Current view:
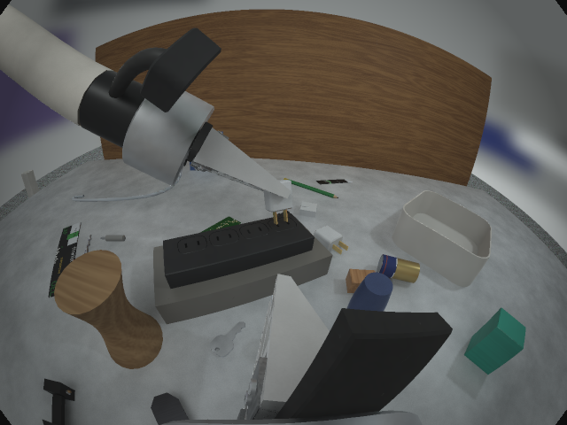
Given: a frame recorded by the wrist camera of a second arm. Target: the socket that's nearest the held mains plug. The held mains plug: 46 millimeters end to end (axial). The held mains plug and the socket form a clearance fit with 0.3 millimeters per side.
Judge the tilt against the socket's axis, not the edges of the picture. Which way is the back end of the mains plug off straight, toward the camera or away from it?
Away from the camera, by 17.3°.

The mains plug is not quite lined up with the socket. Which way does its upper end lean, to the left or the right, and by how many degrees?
To the left, 9.5°
